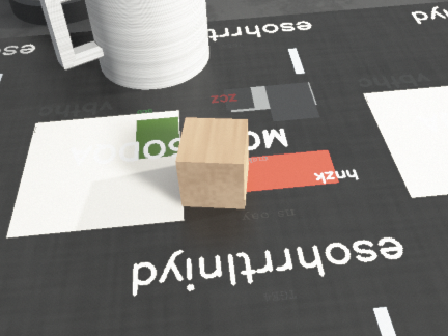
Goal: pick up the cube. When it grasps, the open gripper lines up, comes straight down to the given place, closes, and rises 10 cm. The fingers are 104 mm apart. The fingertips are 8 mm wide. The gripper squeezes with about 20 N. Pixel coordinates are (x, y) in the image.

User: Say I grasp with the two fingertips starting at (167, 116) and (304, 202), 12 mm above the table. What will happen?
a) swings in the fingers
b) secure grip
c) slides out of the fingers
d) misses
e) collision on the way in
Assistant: c
